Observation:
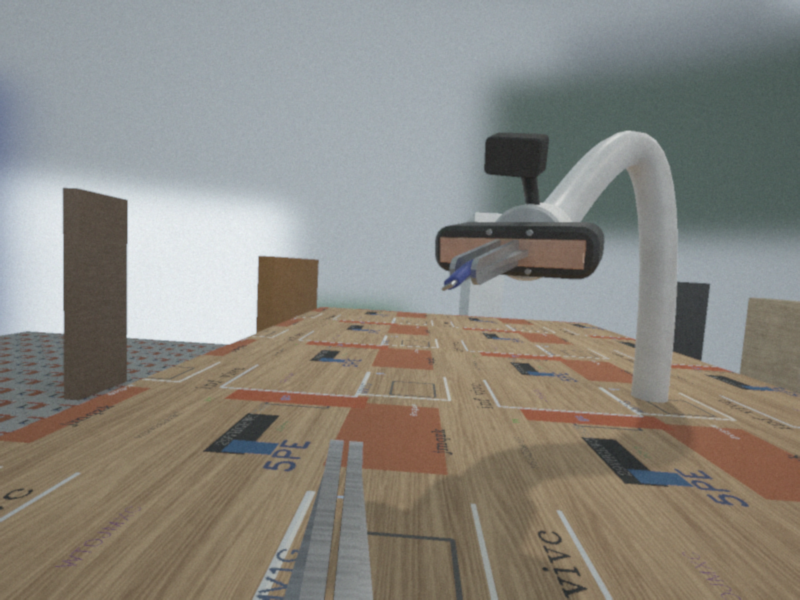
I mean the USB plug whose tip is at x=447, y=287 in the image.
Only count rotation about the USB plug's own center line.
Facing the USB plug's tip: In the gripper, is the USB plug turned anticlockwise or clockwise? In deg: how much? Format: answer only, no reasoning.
29 deg anticlockwise
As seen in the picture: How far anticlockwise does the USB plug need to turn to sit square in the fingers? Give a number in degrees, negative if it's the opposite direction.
-29
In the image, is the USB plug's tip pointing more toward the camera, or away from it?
Toward
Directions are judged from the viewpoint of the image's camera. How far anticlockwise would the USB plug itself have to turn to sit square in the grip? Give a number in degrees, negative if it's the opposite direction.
-29
